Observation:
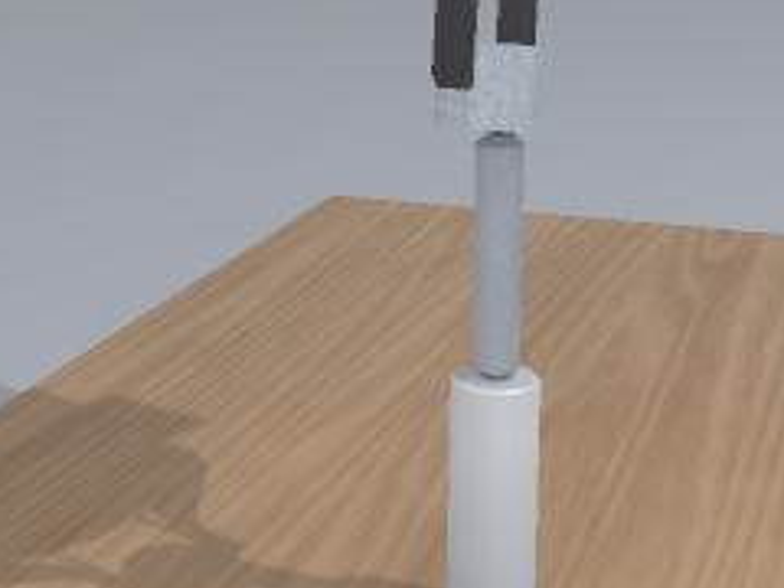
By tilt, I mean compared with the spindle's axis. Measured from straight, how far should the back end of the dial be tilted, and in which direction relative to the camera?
8.8°, toward the camera
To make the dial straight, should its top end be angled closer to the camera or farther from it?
It should be angled closer to the camera.
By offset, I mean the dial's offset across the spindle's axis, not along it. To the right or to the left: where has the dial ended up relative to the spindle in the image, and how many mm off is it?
To the left, 2 mm
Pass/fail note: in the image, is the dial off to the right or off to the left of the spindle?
Off to the left
